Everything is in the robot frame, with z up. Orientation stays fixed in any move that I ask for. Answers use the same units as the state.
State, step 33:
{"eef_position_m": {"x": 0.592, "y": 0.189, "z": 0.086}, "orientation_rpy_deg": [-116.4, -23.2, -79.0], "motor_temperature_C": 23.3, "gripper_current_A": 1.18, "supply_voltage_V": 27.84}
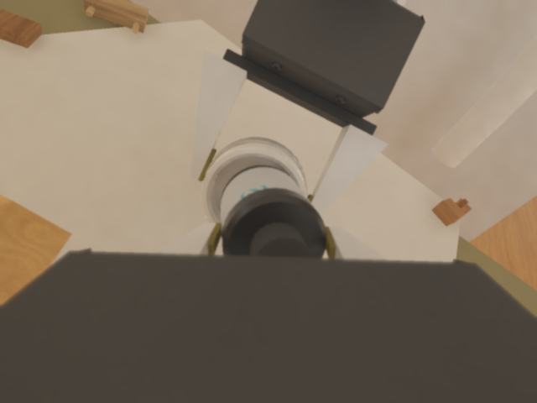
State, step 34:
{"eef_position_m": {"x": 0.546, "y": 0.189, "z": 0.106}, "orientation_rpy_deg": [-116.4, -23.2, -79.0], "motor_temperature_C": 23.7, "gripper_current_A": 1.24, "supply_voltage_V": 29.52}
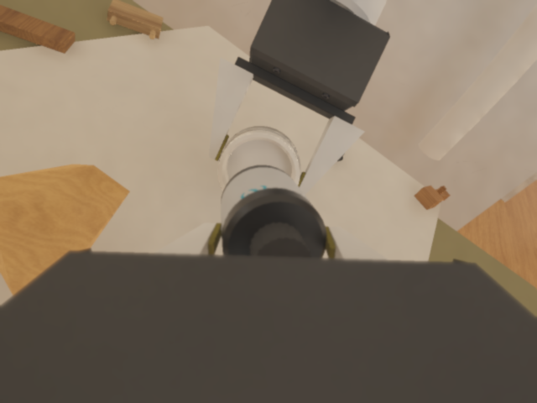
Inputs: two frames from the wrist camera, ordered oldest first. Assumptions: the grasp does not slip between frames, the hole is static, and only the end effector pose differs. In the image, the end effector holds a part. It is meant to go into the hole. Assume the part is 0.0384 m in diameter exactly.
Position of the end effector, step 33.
{"x": 0.592, "y": 0.189, "z": 0.086}

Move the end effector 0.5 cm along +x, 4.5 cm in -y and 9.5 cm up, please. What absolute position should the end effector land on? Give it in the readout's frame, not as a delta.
{"x": 0.551, "y": 0.144, "z": 0.201}
